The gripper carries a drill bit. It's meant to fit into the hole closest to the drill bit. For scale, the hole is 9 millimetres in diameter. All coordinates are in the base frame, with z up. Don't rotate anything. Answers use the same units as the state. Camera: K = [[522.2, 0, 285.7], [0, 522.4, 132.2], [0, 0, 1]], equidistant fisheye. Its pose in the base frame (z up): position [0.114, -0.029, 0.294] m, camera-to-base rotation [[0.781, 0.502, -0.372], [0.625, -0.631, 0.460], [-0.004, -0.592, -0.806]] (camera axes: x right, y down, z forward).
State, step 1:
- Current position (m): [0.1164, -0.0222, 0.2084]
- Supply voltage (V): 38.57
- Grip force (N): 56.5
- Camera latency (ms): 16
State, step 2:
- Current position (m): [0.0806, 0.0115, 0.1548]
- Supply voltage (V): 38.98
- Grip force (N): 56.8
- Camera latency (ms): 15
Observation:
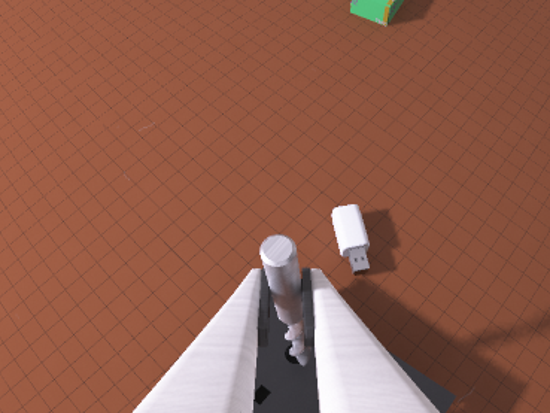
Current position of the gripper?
[0.0806, 0.0115, 0.1548]
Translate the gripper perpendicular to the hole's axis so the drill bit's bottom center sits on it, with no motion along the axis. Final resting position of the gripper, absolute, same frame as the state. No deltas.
[0.0769, 0.0127, 0.1548]
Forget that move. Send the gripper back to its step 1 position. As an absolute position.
[0.1164, -0.0222, 0.2084]
